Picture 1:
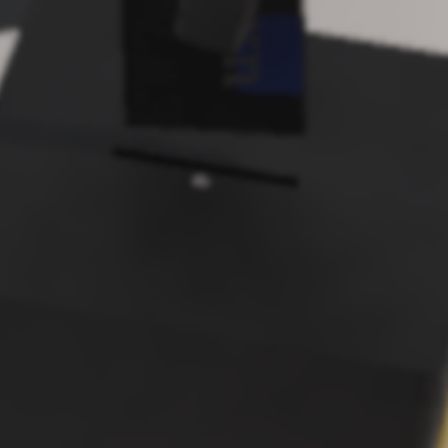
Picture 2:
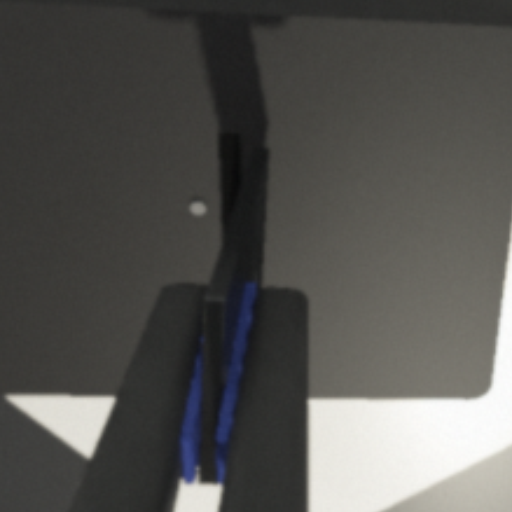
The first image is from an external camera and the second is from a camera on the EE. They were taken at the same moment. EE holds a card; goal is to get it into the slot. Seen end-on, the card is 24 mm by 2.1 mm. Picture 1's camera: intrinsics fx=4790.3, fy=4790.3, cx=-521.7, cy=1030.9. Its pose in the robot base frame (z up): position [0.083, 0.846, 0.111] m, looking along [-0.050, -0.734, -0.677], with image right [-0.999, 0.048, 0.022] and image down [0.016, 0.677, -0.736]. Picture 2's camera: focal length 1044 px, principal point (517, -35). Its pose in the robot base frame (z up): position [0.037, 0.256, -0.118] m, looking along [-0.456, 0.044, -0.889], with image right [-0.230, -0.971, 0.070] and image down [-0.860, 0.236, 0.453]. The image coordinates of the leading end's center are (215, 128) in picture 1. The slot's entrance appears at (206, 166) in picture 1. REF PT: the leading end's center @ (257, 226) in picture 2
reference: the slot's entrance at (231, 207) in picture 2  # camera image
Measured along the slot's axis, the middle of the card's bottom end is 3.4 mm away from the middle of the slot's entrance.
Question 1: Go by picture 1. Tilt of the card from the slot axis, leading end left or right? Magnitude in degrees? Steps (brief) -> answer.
Leading end at (215, 128)
10 mm back along its center line: (214, 61)
If it were straight, that would be at (225, 62)
The difference has a component of 11.3 px left
At about 7.69 px/mm, that's 11.3 / 7.69 = 1.5 mm
Its tail end leans asin(1.5 / 10) = 9° that way, so its leading end points right
Answer: right, 9°
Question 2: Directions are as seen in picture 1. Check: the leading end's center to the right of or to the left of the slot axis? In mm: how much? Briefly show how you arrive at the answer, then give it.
Leading end at (215, 128), slot at (206, 166)
Gap along the axis ≈ 3.4 mm
Pushed straight in, it lands at (212, 150)
Its miss has a component of 4.2 px right
Scale that way ≈ 7.6 px/mm
Offset = 4.2 / 7.6 = 0.6 mm
Answer: right, 0.6 mm
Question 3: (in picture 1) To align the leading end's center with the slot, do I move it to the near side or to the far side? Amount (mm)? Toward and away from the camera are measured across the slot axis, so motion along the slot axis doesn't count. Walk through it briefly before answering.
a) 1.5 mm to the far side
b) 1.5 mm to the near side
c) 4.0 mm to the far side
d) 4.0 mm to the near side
Picture 1: leading end at (215, 128), slot at (206, 166)
Picture 2: leading end at (257, 226), slot at (231, 207)
Let g be the gap along the axis, d the offset away from picture 1's camera, and s the offset to the right in picture 1
s ≈ 0.5 mm
In picture 1 it looks 5.0 mm out along the axis: 0.85 g + 0.53 d = 5.0
In picture 2 it looks 4.0 mm across the axis (right is positive): 0.95 d + 0.31 s = 4.0
Solving: g = 3.4 mm, d = 4.0 mm
Answer: d
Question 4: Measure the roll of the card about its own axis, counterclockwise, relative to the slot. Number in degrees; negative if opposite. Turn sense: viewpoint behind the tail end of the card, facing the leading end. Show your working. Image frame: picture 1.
Across its leading end, its midline runs from (126, 123) to (305, 133)
Matched to the slot, that would run from (125, 124) to (306, 131)
So it's rolled about 2° clockwise
Answer: -2
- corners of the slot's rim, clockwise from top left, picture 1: (116, 145), (299, 176), (296, 187), (112, 155)
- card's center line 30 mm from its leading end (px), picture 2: (214, 382)
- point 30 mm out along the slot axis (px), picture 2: (184, 387)
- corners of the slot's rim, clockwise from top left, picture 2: (219, 133), (239, 134), (243, 276), (224, 275)
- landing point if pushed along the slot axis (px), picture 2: (261, 209)
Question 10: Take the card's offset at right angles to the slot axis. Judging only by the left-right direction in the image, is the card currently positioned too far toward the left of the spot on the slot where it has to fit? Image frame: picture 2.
No
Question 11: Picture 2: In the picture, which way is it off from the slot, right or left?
right
